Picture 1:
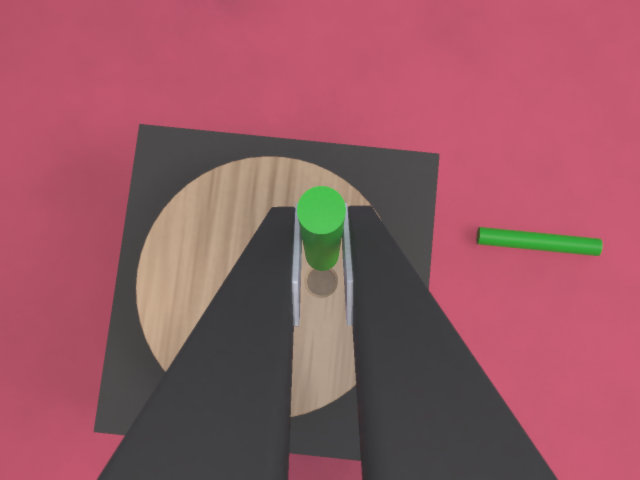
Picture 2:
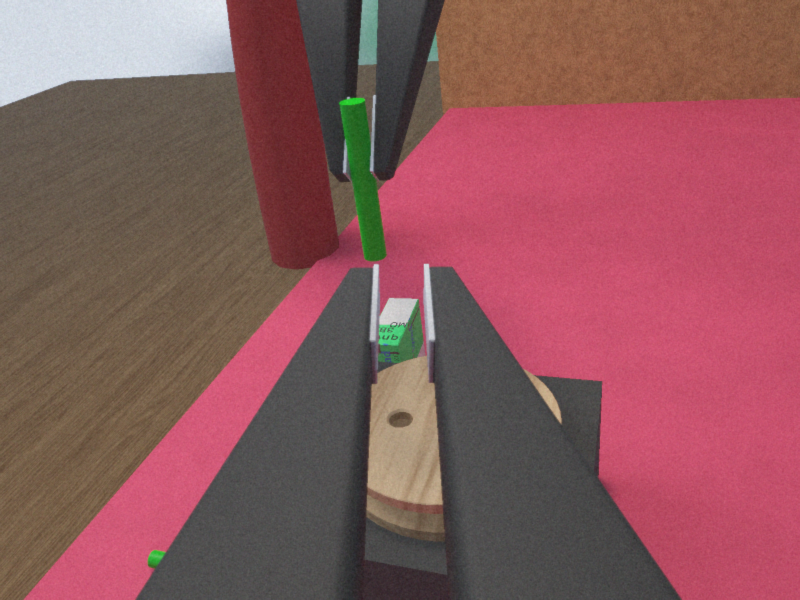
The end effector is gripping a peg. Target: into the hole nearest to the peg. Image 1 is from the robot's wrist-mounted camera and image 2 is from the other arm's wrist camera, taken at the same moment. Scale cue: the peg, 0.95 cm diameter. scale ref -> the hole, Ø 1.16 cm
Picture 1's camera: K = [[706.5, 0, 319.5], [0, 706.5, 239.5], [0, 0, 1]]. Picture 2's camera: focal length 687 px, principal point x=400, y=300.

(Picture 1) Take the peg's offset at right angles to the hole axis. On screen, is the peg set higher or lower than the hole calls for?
lower
